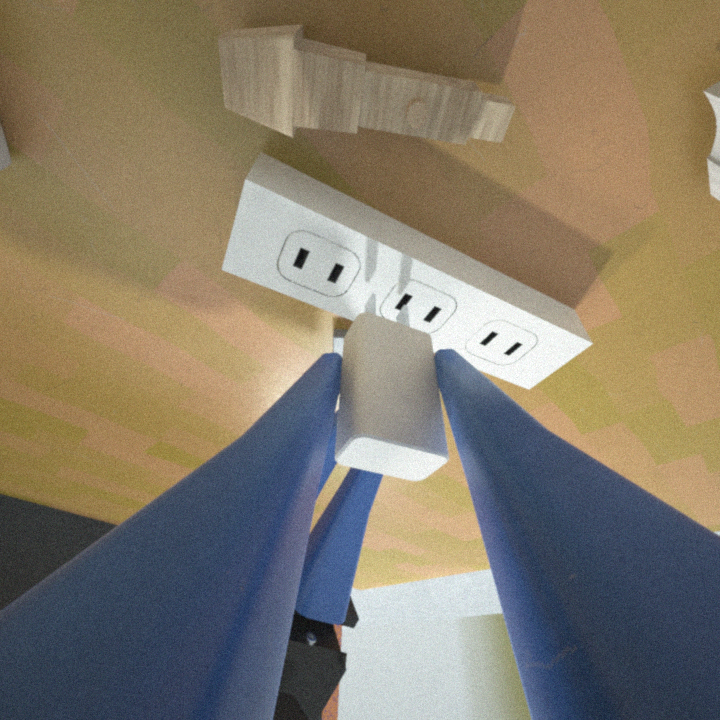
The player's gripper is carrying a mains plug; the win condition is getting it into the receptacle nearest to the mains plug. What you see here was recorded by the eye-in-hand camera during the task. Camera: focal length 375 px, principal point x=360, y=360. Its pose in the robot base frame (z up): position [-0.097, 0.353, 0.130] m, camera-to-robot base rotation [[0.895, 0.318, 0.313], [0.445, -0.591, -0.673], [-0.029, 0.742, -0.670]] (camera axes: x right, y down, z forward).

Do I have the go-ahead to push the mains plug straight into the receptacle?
No. Turn the mains plug 2.7° clockwise, as seen from its rear end. Move the mains plug 11.4 mm to the right and 6.8 mm further from the camera. Then slide it straight in.
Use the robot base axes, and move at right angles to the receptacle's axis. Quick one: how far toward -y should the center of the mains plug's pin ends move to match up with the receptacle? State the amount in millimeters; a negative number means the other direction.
-0.9
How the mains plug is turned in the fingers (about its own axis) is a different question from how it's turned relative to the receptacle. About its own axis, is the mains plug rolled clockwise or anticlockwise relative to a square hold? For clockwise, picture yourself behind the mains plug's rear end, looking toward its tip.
Clockwise
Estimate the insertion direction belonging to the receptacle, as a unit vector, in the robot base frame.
[0.00, 0.00, -1.00]
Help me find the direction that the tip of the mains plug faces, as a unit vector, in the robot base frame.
[0.00, 0.00, -1.00]
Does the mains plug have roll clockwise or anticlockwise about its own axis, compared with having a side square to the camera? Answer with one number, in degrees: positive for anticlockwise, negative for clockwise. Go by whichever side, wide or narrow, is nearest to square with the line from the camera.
-28.2
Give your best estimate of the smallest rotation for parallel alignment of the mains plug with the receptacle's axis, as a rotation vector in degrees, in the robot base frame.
[0, 0, 0]
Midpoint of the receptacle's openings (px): x=418, y=308
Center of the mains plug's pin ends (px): x=386, y=305
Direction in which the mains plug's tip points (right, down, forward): [0.02, -0.74, 0.67]
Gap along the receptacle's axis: 4.5 mm
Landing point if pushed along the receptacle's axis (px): x=386, y=297
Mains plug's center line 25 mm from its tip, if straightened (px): x=387, y=356
